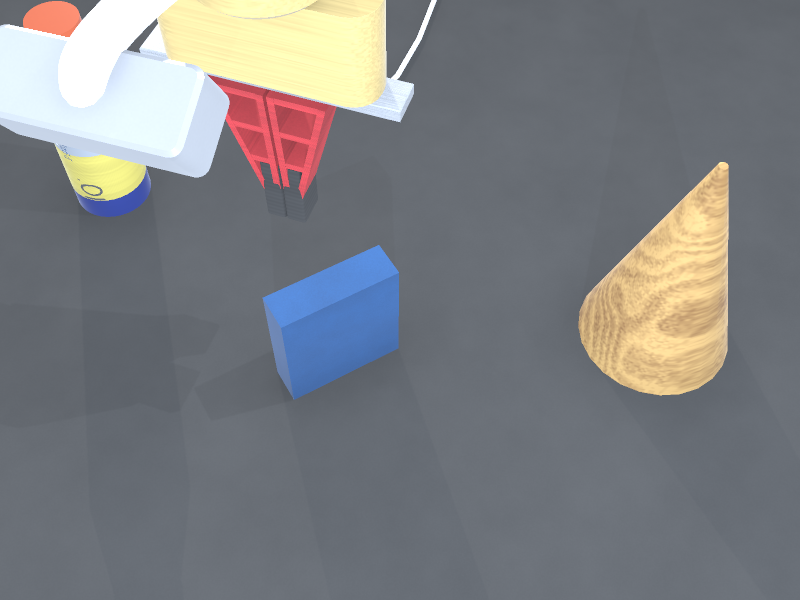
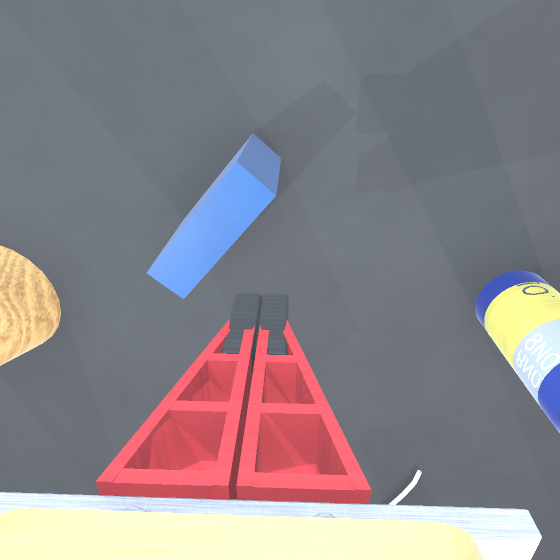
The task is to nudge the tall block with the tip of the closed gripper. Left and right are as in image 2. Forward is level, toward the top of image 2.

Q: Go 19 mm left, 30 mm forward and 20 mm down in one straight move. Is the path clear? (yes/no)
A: yes
